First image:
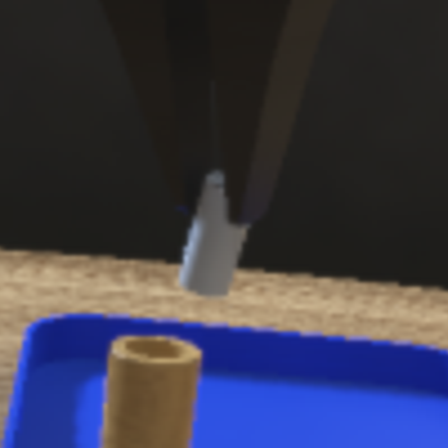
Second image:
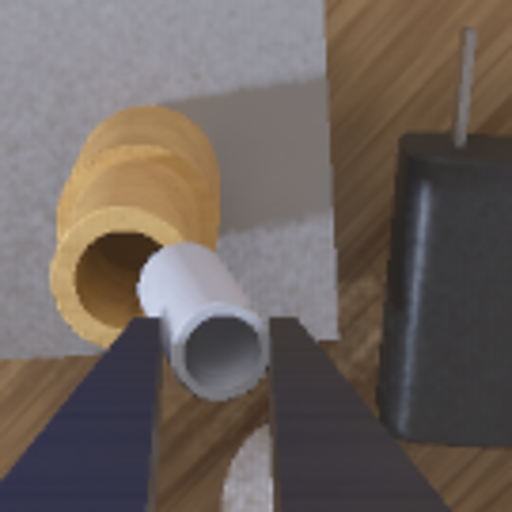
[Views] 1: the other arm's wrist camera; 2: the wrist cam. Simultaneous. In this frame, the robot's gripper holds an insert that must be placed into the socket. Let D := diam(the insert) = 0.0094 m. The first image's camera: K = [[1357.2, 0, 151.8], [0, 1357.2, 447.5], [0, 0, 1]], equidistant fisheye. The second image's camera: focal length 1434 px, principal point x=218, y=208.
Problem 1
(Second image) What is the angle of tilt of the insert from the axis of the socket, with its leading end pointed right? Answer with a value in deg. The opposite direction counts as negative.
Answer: -11

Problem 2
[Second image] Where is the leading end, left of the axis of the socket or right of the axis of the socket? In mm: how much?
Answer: right, 6.3 mm

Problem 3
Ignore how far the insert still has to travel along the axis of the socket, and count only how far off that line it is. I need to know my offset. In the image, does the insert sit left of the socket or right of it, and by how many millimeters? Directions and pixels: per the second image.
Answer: Right of it, 6.3 mm

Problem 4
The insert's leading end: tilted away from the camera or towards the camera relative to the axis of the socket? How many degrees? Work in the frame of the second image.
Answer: away, 2°

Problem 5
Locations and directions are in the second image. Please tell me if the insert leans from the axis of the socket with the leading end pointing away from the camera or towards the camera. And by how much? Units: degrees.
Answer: away, 2°

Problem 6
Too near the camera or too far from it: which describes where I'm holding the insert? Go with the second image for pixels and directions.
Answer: Too near the camera.
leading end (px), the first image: x=203, y=286
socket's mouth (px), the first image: x=155, y=348
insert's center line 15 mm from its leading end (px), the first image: x=224, y=210
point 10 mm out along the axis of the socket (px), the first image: x=161, y=296
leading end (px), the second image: x=183, y=286
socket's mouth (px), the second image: x=125, y=280
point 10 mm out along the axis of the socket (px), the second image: x=119, y=307
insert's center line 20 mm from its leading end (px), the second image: x=221, y=351
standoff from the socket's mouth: 13.4 mm
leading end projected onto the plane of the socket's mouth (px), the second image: x=186, y=251
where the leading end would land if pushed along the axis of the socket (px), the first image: x=195, y=356

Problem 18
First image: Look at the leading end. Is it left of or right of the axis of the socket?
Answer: right

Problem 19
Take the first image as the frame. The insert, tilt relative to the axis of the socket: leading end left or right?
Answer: left

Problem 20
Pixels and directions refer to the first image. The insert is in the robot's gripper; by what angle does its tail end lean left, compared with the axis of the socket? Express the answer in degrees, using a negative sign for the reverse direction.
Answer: -8
